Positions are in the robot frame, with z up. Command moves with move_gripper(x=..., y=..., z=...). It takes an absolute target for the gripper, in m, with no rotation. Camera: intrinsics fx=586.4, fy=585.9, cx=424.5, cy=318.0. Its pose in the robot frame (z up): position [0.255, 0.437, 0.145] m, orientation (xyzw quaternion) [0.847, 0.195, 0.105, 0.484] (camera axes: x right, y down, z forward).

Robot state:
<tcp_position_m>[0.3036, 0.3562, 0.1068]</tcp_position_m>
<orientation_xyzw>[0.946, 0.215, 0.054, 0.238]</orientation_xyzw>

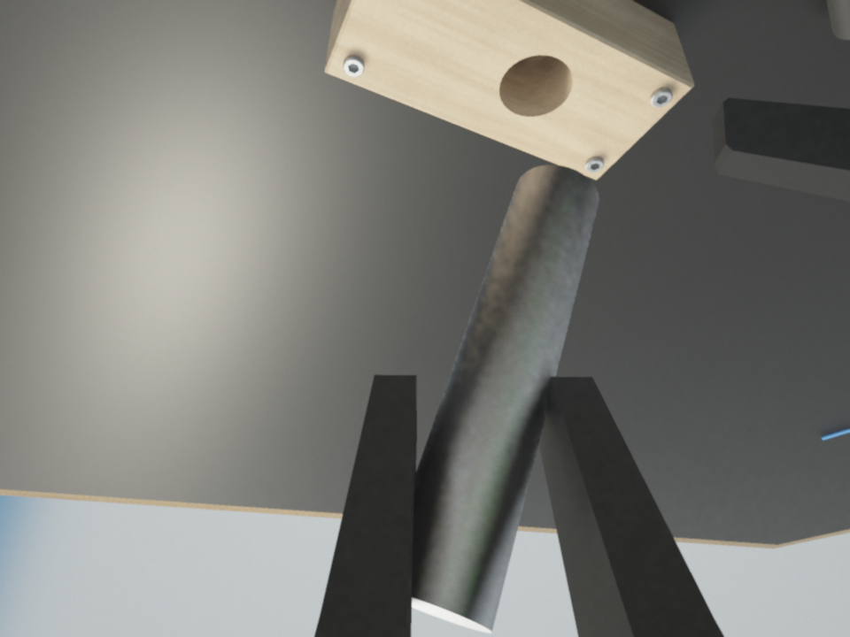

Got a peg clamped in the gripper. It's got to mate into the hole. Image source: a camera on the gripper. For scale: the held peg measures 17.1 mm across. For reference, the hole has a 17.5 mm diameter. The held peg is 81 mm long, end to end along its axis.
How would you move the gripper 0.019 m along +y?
move_gripper(x=0.3036, y=0.3752, z=0.1068)
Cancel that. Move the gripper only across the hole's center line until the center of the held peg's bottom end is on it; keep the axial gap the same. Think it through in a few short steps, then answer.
Now at [0.3036, 0.3562, 0.1068]
Move by [0.0000, -0.0020, 0.0000]
x: 0.3036 + 0.0000 = 0.3036
y: 0.3562 - 0.0020 = 0.3542
z: 0.1068 + 0.0000 = 0.1068
So: move_gripper(x=0.3036, y=0.3542, z=0.1068)
